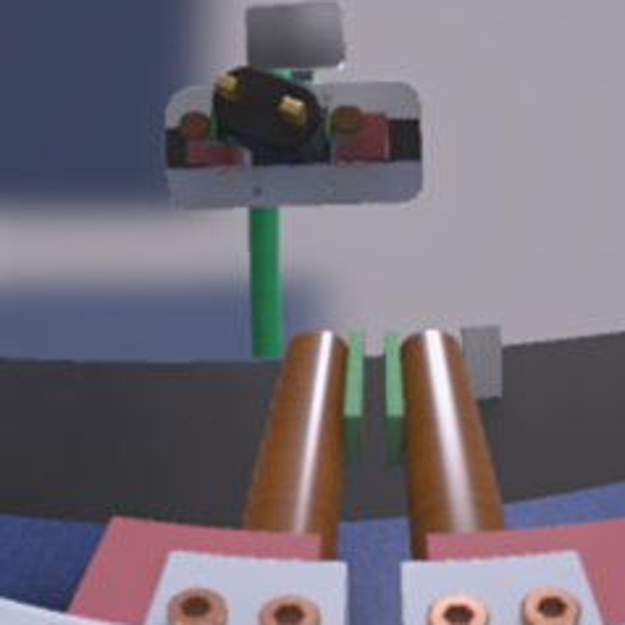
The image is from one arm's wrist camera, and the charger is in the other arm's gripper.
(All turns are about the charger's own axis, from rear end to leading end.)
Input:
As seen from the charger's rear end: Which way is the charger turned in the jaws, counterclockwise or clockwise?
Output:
Counterclockwise

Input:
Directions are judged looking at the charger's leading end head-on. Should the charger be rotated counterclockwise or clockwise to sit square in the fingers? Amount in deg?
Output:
23.1 degrees counterclockwise
